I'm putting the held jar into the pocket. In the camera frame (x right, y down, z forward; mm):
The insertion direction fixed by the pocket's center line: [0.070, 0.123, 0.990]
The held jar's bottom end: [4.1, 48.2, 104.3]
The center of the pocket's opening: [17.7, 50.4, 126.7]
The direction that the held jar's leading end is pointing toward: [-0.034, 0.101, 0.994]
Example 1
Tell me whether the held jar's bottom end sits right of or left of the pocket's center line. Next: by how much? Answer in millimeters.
12.0 mm left

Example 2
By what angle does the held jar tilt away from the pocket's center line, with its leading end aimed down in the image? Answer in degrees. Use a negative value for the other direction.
-1

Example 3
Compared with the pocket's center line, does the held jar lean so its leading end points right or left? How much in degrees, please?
6° left

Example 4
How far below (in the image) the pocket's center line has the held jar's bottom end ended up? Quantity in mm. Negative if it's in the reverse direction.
+0.6
